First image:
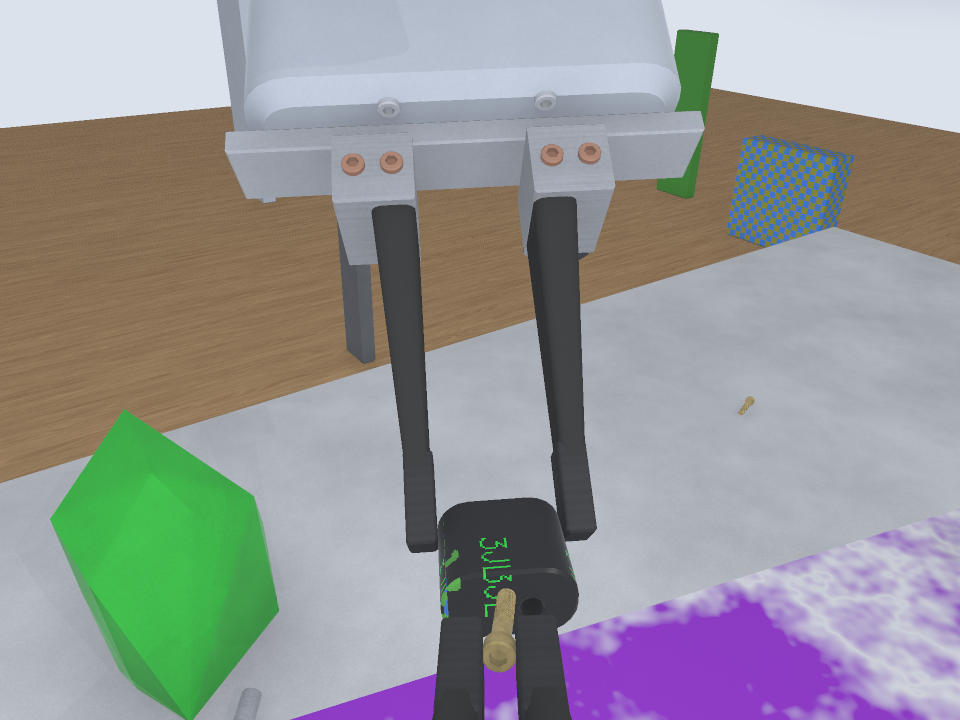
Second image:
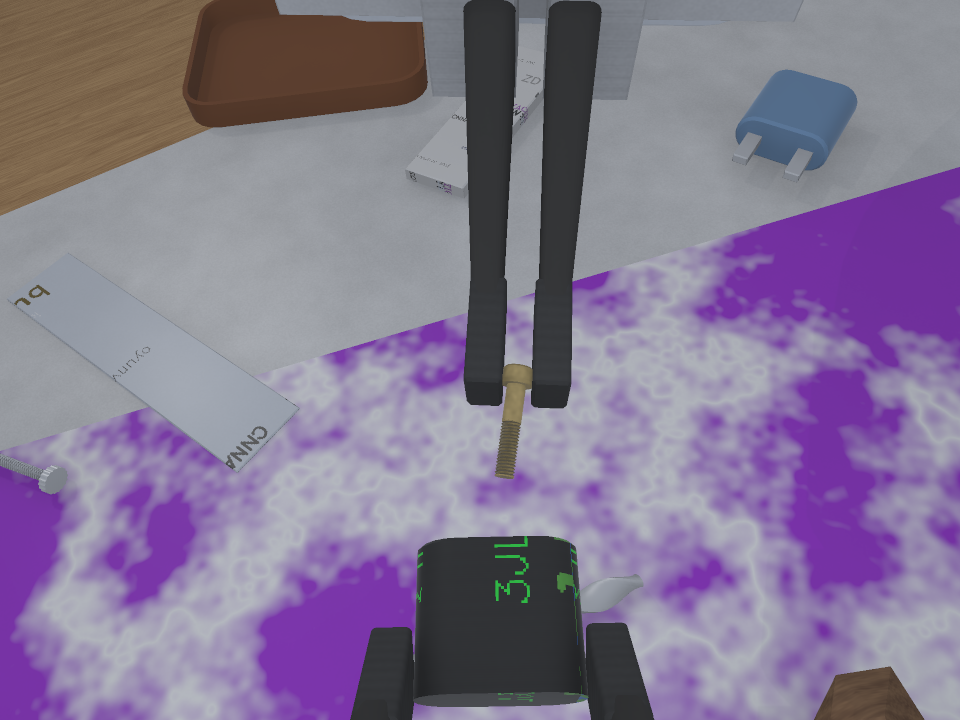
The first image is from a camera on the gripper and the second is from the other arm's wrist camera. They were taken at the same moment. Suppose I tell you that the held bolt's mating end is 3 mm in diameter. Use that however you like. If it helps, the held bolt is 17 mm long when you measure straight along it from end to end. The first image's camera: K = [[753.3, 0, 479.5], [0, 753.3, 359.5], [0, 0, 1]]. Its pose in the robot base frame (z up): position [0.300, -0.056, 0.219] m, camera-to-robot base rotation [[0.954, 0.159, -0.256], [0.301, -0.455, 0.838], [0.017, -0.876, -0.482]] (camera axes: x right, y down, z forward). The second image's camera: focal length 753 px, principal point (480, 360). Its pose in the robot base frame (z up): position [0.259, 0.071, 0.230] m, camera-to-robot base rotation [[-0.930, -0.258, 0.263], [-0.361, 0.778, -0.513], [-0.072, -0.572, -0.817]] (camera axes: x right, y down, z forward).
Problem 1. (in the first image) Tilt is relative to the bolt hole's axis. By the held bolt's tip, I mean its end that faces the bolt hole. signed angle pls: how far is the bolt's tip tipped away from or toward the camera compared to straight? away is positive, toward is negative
+16°
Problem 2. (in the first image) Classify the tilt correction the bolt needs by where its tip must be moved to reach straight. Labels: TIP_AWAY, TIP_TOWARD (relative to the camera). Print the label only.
TIP_TOWARD
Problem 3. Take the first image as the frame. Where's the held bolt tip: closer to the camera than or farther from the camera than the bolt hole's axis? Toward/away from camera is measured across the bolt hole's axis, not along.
closer
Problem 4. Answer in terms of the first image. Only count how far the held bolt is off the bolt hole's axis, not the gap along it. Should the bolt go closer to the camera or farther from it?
Farther
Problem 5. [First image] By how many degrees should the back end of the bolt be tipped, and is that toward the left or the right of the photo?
8°, toward the right.
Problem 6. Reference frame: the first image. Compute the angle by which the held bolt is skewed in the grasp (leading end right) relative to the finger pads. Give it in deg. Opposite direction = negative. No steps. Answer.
5
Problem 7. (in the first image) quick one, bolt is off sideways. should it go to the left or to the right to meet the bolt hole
to the right
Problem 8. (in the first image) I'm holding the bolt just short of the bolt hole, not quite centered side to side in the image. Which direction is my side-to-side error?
Leftward.
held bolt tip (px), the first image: (506, 596)
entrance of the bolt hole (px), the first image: (532, 608)
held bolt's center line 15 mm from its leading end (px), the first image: (499, 650)
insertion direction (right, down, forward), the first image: [-0.07, -0.42, 0.91]
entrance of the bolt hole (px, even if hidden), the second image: (472, 553)
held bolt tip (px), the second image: (504, 477)
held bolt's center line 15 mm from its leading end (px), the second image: (517, 378)
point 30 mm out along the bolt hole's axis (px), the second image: (470, 381)
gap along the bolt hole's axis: 7.9 mm
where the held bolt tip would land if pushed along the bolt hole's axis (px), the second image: (505, 530)
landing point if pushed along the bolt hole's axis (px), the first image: (501, 562)
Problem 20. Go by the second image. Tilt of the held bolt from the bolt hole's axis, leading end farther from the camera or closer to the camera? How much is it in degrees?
farther, 15 deg
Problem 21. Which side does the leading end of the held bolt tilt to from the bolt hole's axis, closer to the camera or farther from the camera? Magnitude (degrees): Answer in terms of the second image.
farther, 15 deg
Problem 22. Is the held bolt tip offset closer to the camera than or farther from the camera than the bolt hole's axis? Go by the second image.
closer
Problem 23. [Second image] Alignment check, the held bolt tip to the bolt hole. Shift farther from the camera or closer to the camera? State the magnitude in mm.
farther, 10.5 mm
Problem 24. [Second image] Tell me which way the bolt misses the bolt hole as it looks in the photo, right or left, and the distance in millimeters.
Right, 4.9 millimeters
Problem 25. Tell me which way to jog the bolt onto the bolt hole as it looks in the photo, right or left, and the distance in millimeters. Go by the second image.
Left, 4.9 millimeters
